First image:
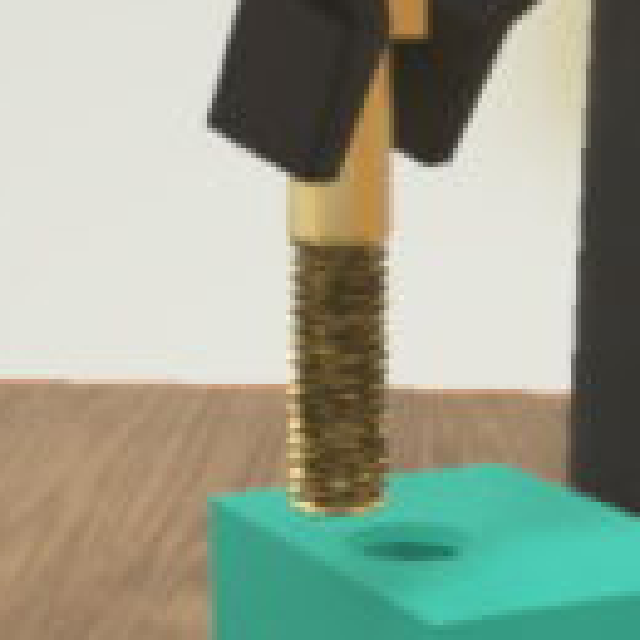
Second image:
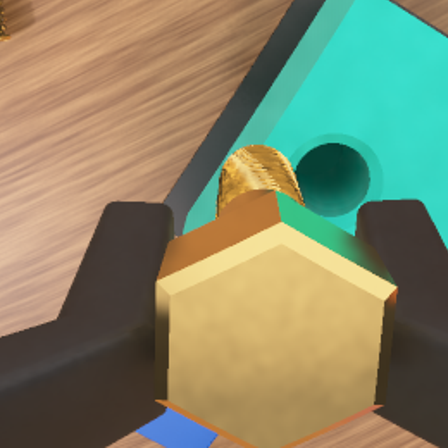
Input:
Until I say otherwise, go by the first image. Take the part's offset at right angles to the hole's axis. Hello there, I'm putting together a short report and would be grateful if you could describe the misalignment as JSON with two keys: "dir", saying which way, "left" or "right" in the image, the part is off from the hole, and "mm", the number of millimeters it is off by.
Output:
{"dir": "left", "mm": 8.5}
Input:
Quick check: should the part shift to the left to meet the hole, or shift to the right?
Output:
It should shift to the right.
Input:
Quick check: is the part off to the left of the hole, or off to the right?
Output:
It's off to the left.
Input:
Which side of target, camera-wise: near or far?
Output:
Near.
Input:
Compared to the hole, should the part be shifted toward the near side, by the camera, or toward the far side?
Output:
Toward the far side, 10.1 mm.
